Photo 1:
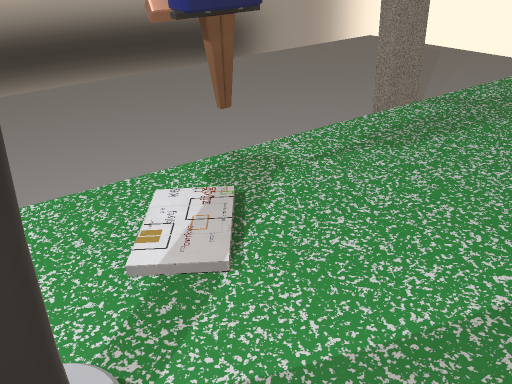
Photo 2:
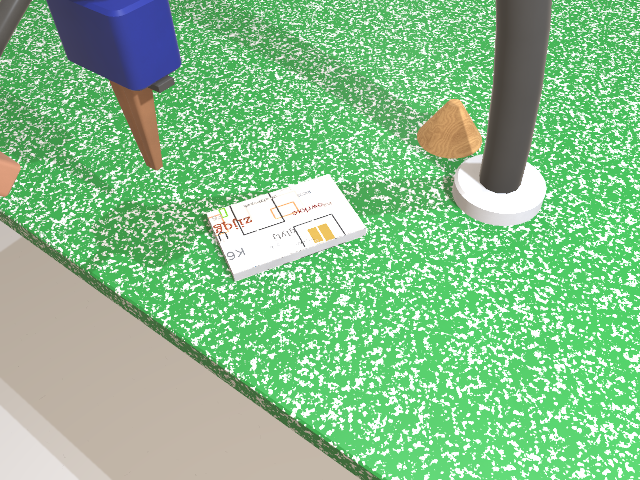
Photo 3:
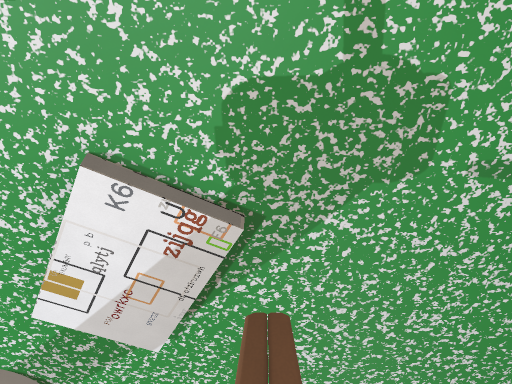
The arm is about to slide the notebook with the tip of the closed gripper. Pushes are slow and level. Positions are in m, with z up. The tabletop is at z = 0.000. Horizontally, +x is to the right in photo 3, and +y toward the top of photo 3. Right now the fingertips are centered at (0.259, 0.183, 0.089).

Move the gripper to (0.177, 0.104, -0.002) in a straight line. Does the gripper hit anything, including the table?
Yes
